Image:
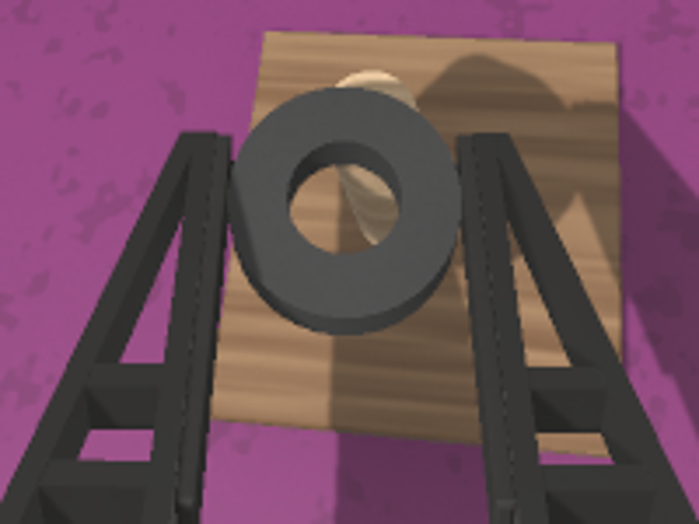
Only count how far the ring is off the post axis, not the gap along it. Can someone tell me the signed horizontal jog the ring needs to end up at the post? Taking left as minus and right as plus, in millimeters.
+6 mm
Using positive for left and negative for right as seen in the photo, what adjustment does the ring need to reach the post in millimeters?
-6 mm
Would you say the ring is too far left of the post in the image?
Yes
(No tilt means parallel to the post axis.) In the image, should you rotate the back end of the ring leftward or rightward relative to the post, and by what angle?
Leftward, 8°
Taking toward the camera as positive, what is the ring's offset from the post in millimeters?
10 mm
